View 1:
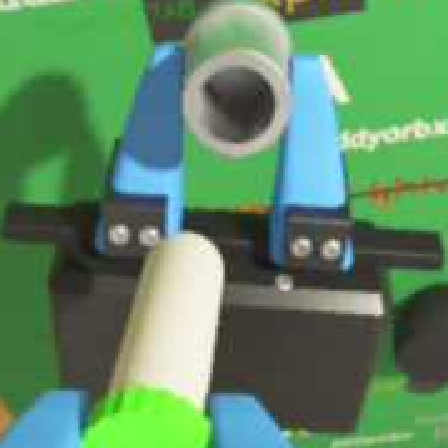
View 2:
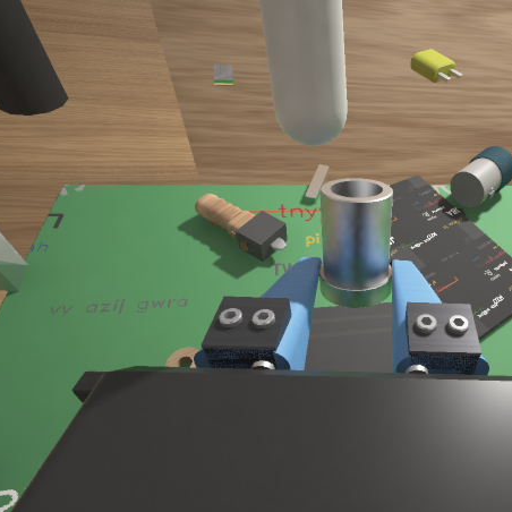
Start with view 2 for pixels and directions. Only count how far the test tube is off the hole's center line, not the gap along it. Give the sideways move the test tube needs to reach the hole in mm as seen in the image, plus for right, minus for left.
+11.1 mm
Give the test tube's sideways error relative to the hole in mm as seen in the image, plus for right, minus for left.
-11.1 mm
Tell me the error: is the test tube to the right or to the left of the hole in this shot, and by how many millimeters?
To the left, 11.1 millimeters
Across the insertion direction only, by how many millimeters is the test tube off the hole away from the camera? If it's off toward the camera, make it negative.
-24.8 mm
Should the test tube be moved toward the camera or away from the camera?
away from the camera
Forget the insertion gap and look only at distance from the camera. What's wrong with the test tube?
Too close to the camera.
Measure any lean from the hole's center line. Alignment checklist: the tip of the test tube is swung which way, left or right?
right
